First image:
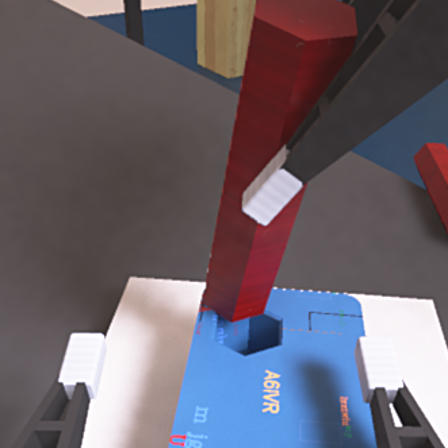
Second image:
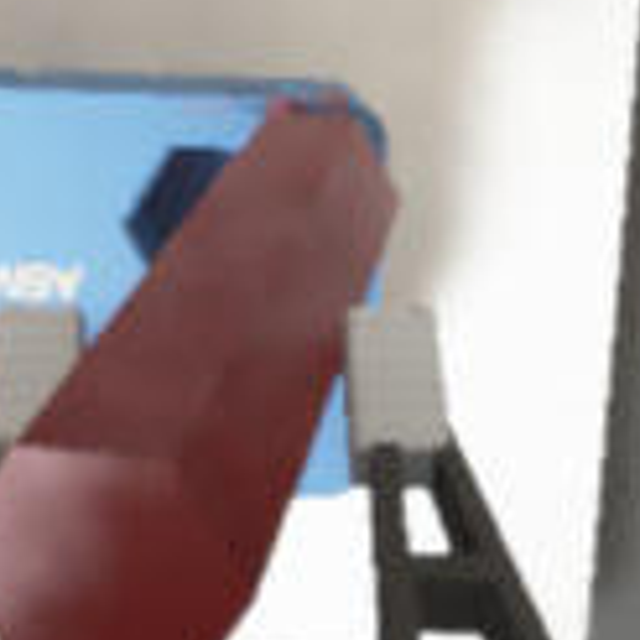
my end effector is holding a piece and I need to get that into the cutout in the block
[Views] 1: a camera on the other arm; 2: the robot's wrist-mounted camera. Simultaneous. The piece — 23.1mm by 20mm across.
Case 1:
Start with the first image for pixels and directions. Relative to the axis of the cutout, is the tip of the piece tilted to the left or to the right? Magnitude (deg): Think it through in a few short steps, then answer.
Tip at (234, 294)
50 mm back along its center line: (264, 176)
If it were straight, that would be at (240, 150)
The difference has a component of 25.5 px to the right
At about 3.8 px/mm, that's 25.5 / 3.8 = 6.7 mm
Its tail end leans asin(6.7 / 50) = 8° that way, so its tip points to the left
So: Left, 8°
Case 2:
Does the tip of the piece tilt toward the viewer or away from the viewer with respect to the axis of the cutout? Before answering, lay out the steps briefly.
If it were straight, the piece would be seen about 51° from end-on
It's seen about 39° from end-on
Its tail end leans 51 - 39 = 12° toward the viewer, so its tip points away from the viewer
So: Away
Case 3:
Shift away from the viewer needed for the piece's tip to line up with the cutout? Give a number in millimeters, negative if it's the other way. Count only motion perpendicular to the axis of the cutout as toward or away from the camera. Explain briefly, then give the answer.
Tip at (234, 294), cutout at (247, 328)
Gap along the axis ≈ 3.8 mm
Pushed straight in, it lands at (234, 303)
Its miss has a component of 23.9 px away from the viewer
Scale that way ≈ 2.01 px/mm
Offset = 23.9 / 2.01 = 11.9 mm
So: -11.9
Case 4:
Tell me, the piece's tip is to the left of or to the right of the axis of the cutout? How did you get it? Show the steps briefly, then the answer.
Tip at (234, 294), cutout at (247, 328)
Gap along the axis ≈ 3.8 mm
Pushed straight in, it lands at (234, 303)
Its miss has a component of 14.6 px to the left
Scale that way ≈ 3.09 px/mm
Offset = 14.6 / 3.09 = 4.7 mm
So: Left
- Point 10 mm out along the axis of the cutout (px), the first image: (249, 303)
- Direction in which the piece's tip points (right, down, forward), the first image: [-0.13, 0.60, 0.79]
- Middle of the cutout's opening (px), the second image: (216, 225)
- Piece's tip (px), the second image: (310, 193)
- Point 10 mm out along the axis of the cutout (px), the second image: (216, 240)
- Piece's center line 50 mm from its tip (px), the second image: (224, 349)
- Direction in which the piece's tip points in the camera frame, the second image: [0.25, -0.31, 0.92]
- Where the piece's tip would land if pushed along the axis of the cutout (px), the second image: (308, 188)
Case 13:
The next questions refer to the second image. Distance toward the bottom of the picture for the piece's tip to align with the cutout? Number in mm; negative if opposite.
4.9
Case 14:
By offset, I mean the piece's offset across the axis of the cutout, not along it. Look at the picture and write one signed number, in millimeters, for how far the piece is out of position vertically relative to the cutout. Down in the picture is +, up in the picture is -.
-4.9 mm
